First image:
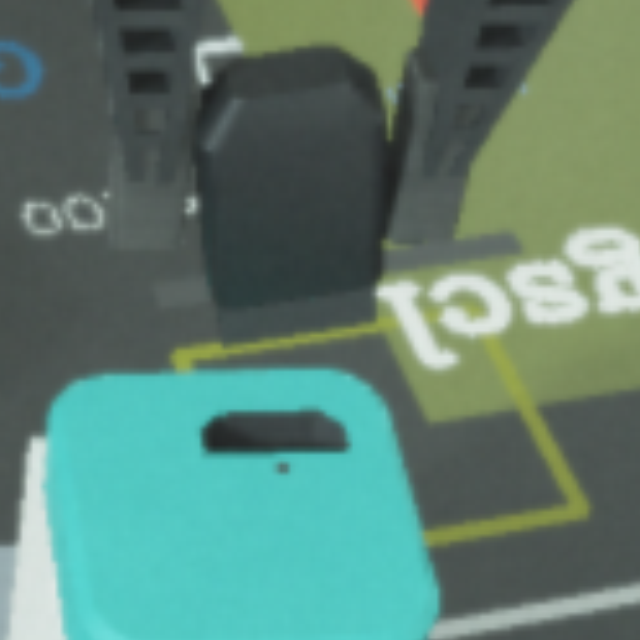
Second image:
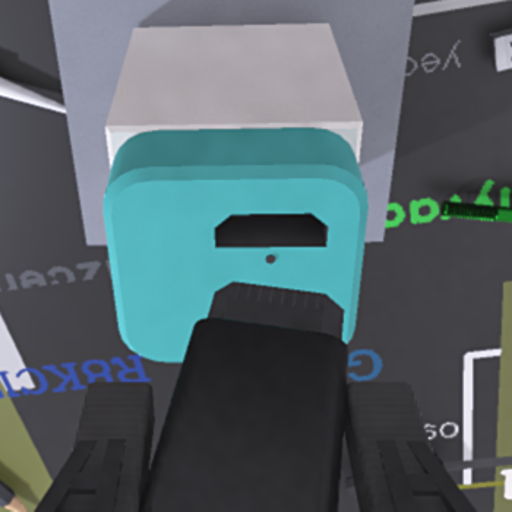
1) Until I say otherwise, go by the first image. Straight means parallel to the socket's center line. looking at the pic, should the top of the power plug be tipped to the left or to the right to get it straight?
right
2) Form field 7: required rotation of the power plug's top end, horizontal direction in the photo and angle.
Right, 10°
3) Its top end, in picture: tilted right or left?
left
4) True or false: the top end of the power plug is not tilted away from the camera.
True
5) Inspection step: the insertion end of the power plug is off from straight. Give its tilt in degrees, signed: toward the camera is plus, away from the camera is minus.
-7°
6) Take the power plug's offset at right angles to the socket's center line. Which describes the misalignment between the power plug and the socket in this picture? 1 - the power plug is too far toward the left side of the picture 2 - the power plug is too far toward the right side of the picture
1
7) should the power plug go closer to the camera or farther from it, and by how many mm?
closer to the camera, 2.0 mm
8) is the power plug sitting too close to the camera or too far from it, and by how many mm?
too far from the camera, 2.0 mm
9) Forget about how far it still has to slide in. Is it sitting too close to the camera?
No
